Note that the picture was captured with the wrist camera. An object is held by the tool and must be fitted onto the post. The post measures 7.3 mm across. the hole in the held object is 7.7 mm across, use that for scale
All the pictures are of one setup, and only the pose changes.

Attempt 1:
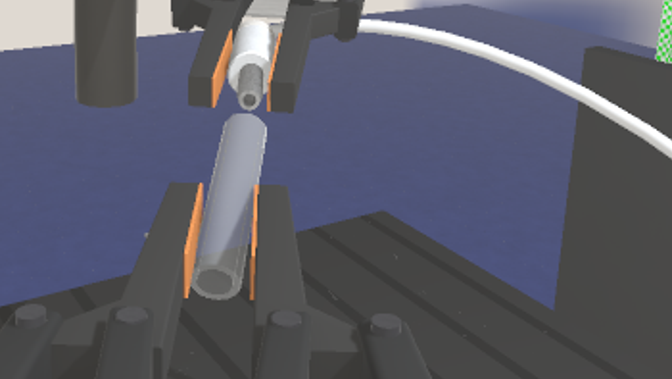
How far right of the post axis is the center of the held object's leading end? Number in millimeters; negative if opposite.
0
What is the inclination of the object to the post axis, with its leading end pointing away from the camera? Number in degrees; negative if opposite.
-20
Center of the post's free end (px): (249, 100)

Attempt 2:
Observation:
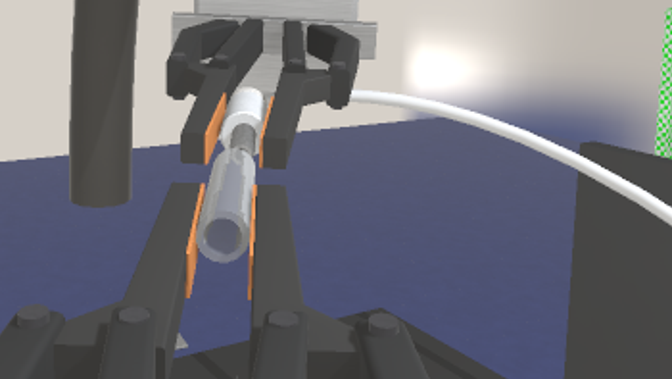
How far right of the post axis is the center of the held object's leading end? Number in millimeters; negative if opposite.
-1
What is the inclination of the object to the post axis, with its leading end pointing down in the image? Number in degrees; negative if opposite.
-1
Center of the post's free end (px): (241, 154)

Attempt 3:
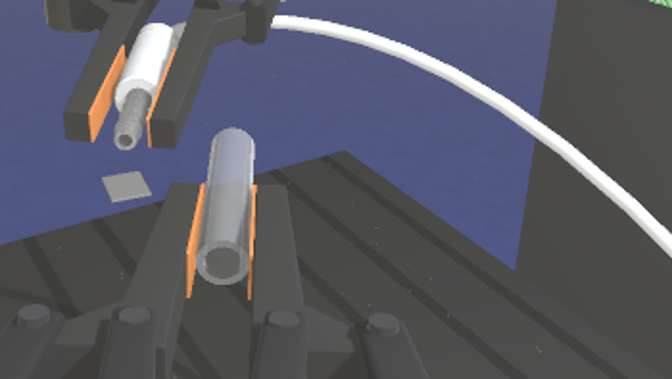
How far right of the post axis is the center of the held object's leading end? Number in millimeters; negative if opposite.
27
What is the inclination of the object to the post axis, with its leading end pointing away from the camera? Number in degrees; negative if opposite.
0
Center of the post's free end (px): (125, 140)

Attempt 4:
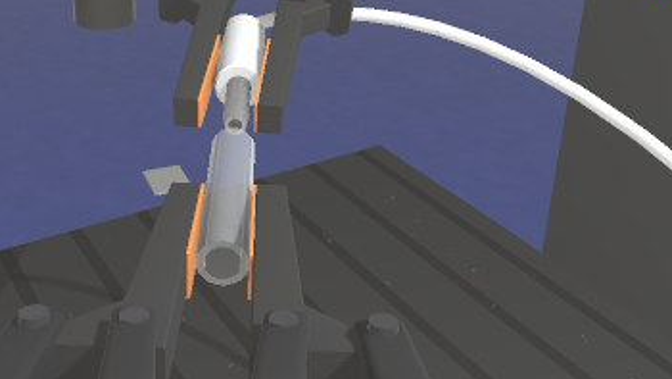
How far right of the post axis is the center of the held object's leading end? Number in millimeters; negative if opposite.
0
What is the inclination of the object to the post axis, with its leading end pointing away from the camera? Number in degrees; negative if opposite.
0
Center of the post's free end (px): (235, 125)

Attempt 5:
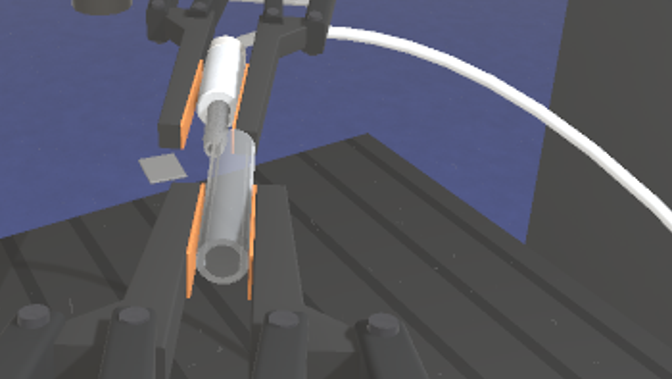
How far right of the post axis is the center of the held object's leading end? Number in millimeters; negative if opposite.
5
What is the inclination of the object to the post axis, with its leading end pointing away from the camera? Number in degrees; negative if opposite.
3
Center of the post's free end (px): (213, 149)

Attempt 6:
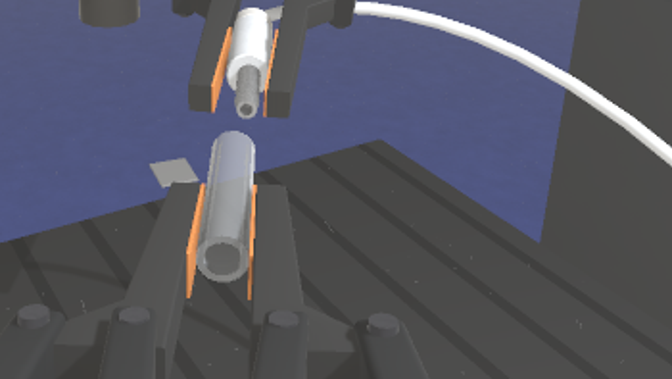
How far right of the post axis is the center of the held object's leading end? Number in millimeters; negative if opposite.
-3
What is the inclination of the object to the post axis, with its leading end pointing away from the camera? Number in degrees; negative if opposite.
2
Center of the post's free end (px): (246, 109)

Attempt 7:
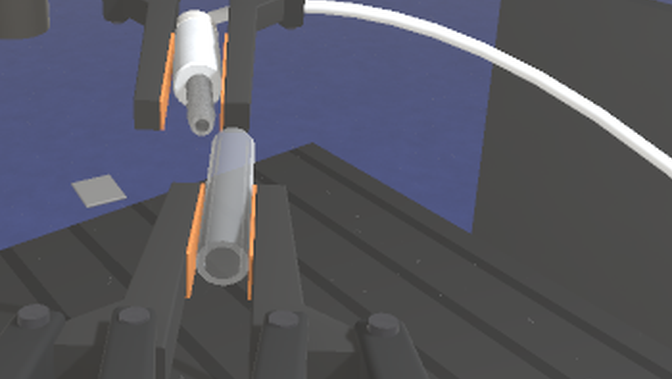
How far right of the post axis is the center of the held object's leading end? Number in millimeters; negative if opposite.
7
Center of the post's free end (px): (202, 125)
